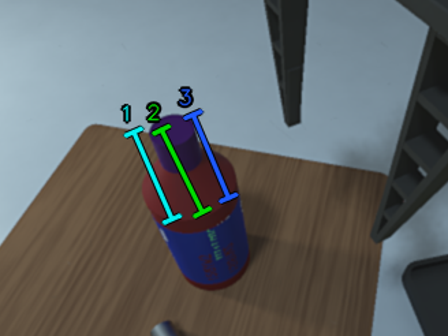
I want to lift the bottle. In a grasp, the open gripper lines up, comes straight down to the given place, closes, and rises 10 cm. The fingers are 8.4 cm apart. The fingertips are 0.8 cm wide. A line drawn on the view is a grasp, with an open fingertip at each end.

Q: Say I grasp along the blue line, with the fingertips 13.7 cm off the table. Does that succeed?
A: No.
